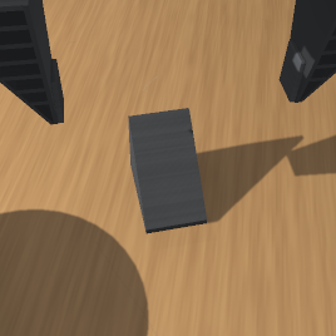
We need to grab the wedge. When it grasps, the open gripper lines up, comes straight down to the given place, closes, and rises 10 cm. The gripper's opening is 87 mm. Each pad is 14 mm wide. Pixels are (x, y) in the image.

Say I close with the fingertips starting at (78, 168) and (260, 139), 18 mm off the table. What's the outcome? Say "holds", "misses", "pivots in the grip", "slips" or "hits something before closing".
holds
